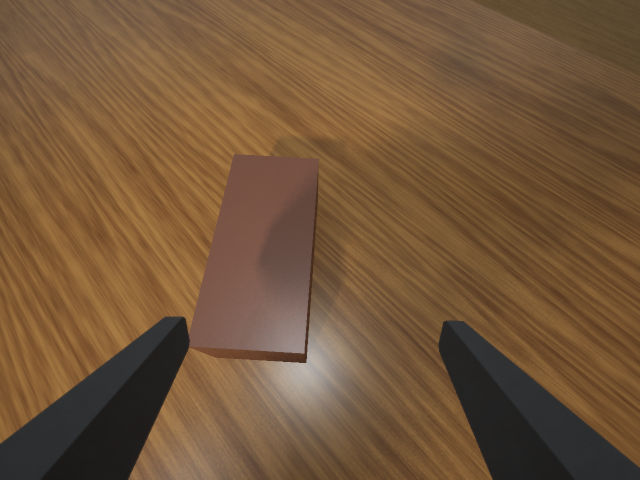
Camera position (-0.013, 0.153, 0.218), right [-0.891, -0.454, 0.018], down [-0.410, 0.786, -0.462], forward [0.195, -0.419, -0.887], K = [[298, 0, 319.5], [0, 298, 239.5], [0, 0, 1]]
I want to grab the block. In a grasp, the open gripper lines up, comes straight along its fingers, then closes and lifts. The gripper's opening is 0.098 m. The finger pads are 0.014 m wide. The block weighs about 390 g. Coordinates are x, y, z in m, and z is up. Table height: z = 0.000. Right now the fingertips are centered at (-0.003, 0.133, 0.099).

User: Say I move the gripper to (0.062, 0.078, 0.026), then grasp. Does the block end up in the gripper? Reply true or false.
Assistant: true

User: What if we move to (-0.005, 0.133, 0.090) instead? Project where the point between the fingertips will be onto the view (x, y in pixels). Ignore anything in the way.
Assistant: (317, 337)

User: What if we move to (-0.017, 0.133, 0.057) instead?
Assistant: (338, 360)

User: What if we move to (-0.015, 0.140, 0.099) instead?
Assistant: (334, 361)

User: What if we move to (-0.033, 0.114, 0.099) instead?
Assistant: (403, 322)

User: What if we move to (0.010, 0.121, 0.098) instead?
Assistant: (300, 289)

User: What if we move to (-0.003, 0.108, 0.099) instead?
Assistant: (342, 276)

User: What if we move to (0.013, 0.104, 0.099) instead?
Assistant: (313, 253)
